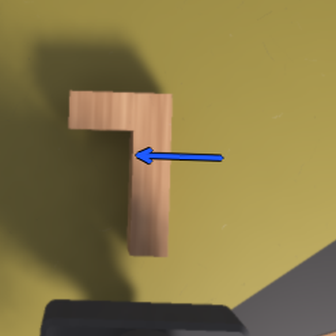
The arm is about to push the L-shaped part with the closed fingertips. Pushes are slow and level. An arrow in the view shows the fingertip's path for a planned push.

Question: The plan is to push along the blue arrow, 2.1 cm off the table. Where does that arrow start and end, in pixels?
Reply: From (220, 158) to (138, 155)

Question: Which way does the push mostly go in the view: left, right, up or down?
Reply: left

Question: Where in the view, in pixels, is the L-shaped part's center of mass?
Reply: (135, 155)

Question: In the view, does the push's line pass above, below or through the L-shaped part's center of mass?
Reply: Through it

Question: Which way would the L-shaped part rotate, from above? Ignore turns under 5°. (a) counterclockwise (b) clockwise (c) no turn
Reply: c
